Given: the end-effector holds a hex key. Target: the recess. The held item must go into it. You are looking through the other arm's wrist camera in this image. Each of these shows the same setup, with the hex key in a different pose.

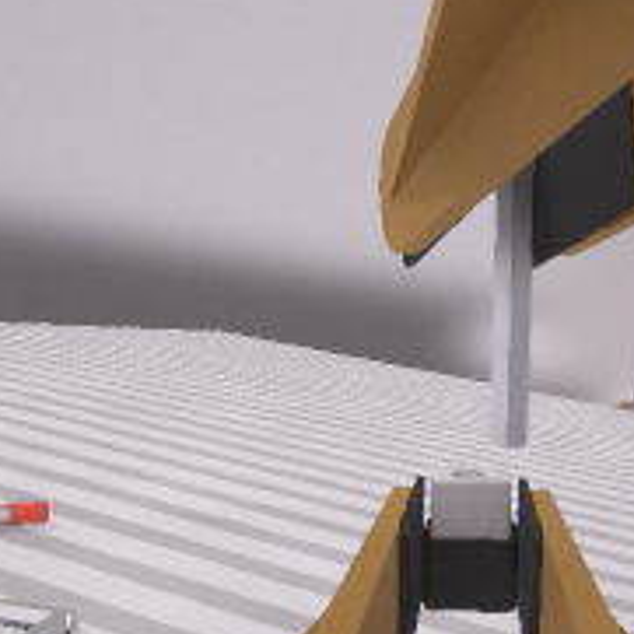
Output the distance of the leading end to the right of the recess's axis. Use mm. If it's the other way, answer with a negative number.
7.0

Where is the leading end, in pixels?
[509, 445]

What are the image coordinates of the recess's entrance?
[471, 473]

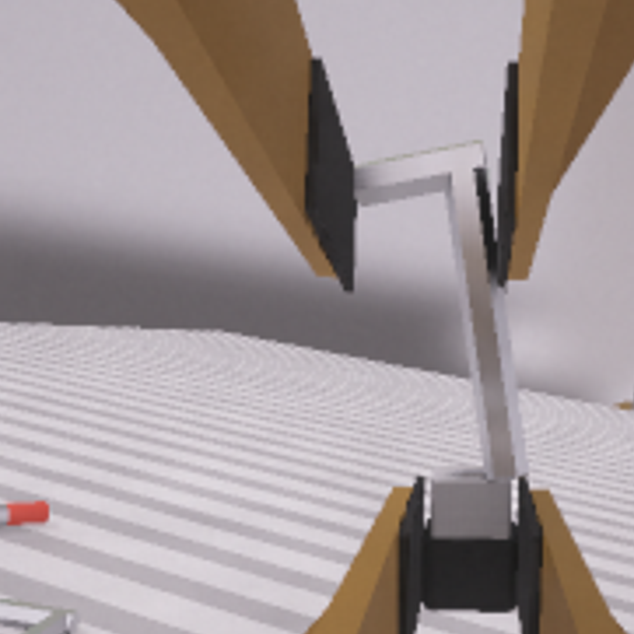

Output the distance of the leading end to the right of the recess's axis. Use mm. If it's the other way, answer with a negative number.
6.5

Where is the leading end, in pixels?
[507, 479]

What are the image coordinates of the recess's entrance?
[471, 473]

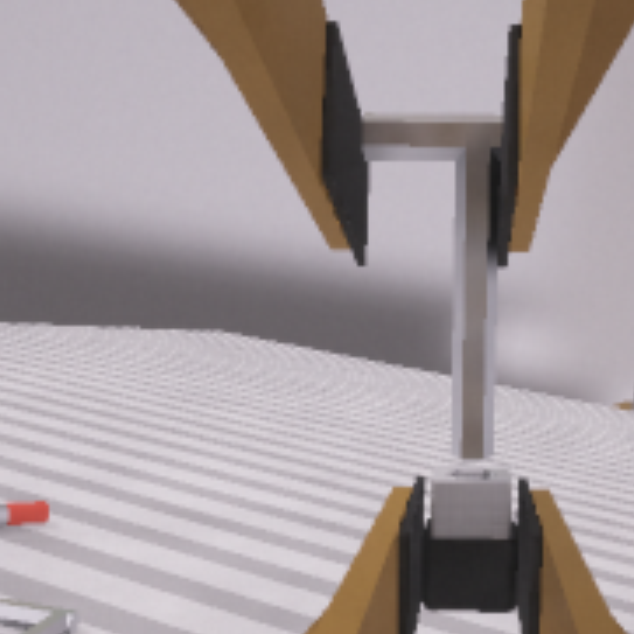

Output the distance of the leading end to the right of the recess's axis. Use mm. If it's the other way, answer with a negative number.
0.0

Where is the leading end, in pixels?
[472, 457]

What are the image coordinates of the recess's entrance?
[471, 473]

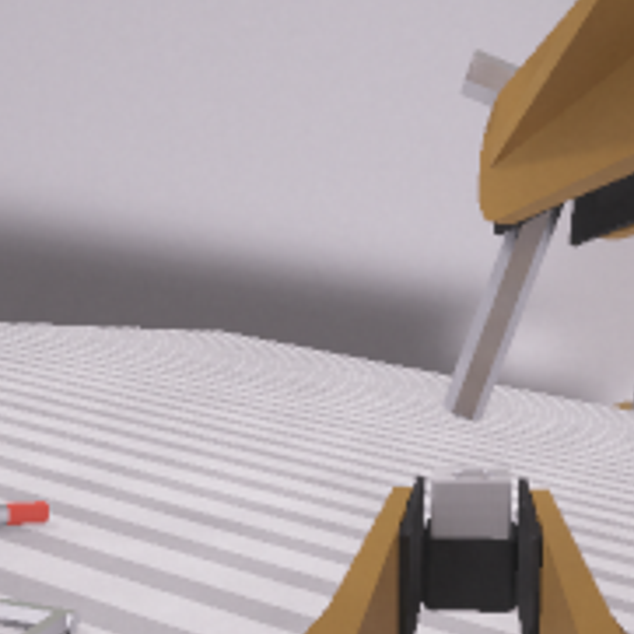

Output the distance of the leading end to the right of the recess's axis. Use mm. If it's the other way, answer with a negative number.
-2.2

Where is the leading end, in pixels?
[460, 415]

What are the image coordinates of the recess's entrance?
[471, 473]

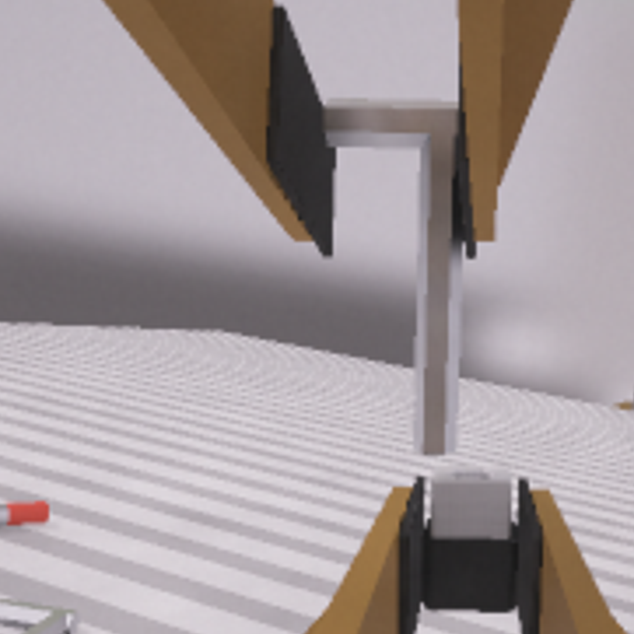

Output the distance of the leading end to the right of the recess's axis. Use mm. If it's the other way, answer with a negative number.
-6.8

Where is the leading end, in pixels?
[435, 452]

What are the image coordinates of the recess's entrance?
[471, 473]

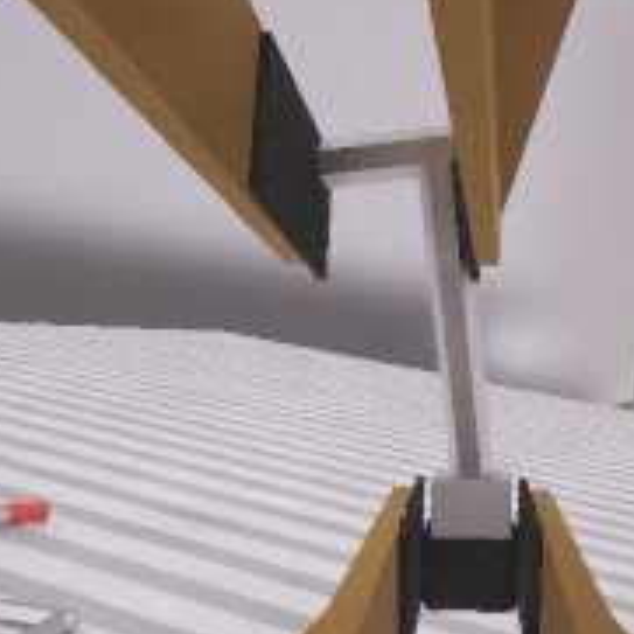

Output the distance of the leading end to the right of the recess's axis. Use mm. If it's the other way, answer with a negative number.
0.1

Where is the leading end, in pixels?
[472, 474]

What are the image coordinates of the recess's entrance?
[471, 473]
